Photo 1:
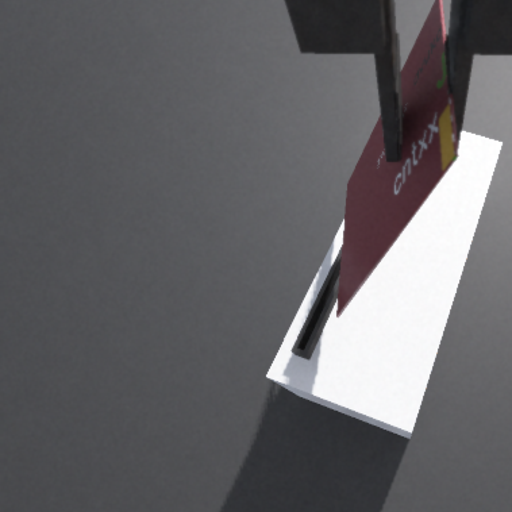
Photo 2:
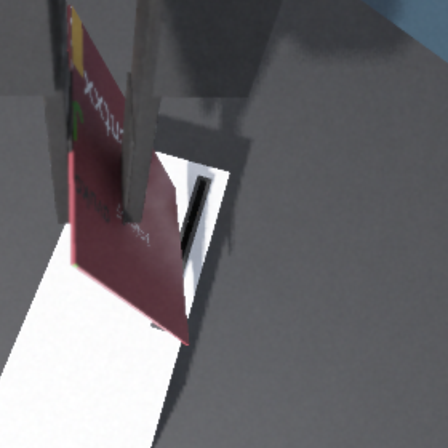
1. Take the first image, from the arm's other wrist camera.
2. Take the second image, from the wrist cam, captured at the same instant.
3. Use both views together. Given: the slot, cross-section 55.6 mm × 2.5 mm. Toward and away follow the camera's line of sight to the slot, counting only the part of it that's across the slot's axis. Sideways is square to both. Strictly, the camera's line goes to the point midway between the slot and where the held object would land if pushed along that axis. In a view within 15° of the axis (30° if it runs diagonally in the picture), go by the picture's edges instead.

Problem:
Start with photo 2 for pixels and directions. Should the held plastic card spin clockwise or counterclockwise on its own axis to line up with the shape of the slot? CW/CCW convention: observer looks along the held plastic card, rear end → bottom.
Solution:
Clockwise
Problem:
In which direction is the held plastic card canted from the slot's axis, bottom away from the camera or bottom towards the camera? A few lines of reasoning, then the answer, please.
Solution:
Bottom at (181, 262)
50 mm back along its center line: (133, 201)
If it were straight, that would be at (209, 177)
The difference has a component of 37.2 px towards the camera
At about 3.58 px/mm, that's 37.2 / 3.58 = 10.4 mm
Its rear end leans asin(10.4 / 50) = 12° that way, so its bottom points away from the camera
Answer: Away
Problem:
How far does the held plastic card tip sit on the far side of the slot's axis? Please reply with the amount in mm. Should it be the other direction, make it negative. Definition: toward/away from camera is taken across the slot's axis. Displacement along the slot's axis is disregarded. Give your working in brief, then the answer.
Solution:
Photo 2: bottom at (181, 262), slot at (183, 245)
Photo 1: bottom at (343, 244), slot at (336, 272)
Let g be the gap along the axis, d the offset away from photo 2's camera, and s the offset to the right in photo 2
s ≈ 0.9 mm
In photo 2 it looks -5.6 mm out along the axis: 0.46 g + 0.89 d = -5.6
In photo 1 it looks 8.5 mm out along the axis: 0.38 g - 0.67 d + 0.64 s = 8.5
Solving: g = 5.1 mm, d = -8.9 mm
Answer: -8.9
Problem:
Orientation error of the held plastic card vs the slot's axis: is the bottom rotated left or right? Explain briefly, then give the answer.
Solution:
Bottom at (181, 262)
50 mm back along its center line: (133, 201)
If it were straight, that would be at (209, 177)
The difference has a component of 64.7 px left
At about 4.19 px/mm, that's 64.7 / 4.19 = 15.4 mm
Its rear end leans asin(15.4 / 50) = 18° that way, so its bottom points right
Answer: Right
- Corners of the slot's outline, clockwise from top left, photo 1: (364, 207), (369, 209), (303, 350), (297, 347)
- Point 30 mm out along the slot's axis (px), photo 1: (323, 236)
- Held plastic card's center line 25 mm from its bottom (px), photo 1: (364, 207)
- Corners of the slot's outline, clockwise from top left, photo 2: (200, 179), (207, 181), (164, 320), (157, 318)
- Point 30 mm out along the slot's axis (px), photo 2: (198, 200)
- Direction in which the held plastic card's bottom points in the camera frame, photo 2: [0.35, 0.30, 0.89]
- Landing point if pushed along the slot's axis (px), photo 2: (178, 269)
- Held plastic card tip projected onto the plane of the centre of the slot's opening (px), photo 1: (345, 250)
